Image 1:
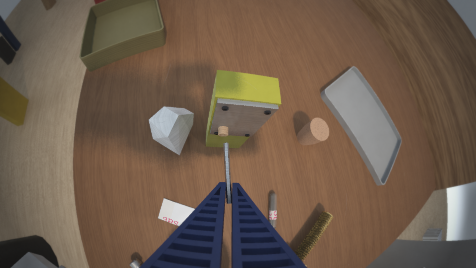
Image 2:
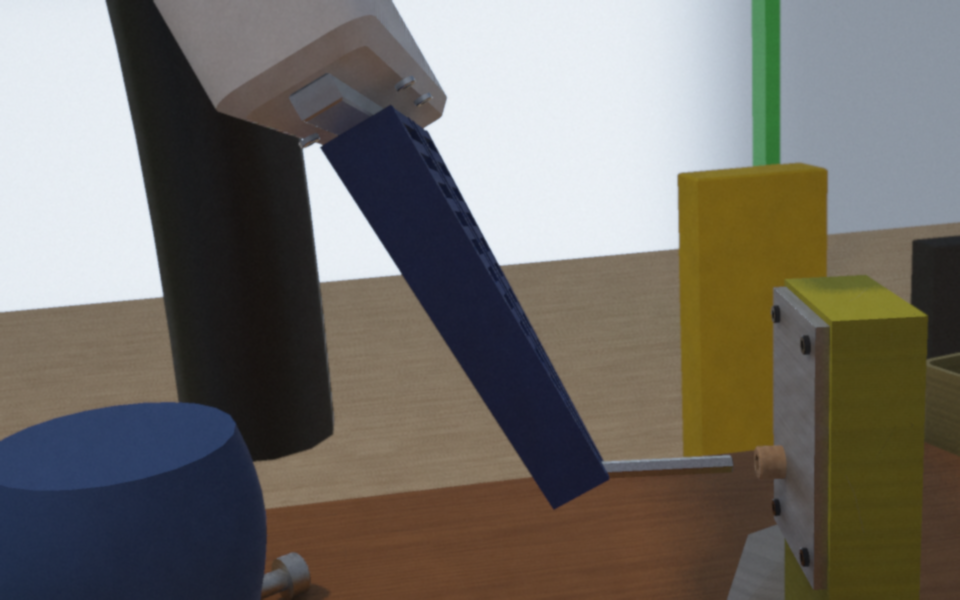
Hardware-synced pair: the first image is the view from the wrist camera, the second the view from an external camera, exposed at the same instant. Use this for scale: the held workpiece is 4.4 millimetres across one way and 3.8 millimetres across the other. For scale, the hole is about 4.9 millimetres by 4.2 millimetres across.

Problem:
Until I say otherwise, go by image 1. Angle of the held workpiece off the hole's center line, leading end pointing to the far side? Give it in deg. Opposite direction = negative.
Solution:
1

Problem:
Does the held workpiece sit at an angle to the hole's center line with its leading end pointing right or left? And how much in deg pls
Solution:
4° left

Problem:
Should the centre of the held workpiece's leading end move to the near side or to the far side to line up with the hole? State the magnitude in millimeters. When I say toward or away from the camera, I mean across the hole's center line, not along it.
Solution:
0.8 mm to the far side

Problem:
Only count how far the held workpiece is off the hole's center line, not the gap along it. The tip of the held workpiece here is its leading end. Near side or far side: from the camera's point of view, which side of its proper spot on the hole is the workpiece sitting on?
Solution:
Near side

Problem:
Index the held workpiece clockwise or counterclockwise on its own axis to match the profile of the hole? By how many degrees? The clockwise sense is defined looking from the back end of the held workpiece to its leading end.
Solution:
Unclear from this view: probably between 40° clockwise and 2° counterclockwise. I'd look again from closer, or from another side.

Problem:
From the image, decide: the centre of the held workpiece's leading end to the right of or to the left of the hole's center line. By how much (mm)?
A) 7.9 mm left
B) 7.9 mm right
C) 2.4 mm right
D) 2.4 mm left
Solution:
C

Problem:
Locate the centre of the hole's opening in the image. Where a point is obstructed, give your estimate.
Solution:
(223, 135)

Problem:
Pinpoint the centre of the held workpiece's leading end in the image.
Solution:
(225, 143)

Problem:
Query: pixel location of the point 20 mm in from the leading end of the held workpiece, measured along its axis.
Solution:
(227, 168)

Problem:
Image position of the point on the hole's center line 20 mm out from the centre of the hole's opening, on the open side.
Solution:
(222, 159)

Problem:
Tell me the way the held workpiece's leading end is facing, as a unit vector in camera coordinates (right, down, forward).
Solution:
[-0.07, -0.95, 0.31]

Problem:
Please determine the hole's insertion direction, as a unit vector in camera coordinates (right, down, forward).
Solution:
[0.00, -0.95, 0.31]

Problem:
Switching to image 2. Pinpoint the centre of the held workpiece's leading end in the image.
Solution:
(731, 463)

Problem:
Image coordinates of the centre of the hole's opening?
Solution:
(757, 463)

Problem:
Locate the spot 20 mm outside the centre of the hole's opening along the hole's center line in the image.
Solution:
(677, 467)

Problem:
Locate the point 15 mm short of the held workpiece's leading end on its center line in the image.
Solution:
(671, 466)

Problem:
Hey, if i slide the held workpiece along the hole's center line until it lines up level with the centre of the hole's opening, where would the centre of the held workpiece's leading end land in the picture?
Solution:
(759, 462)

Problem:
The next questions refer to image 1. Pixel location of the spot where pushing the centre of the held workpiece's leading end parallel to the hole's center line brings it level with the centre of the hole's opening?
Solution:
(226, 135)

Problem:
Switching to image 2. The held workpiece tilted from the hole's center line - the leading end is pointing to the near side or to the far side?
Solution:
Far side

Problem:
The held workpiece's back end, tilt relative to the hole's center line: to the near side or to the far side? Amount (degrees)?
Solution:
4° to the near side
